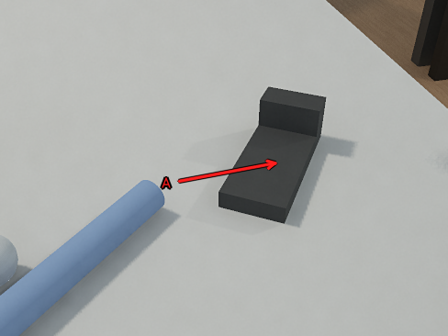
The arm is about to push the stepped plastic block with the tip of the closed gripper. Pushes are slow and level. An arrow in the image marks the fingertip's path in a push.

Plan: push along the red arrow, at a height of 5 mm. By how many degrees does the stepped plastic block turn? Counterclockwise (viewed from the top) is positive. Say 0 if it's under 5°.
34
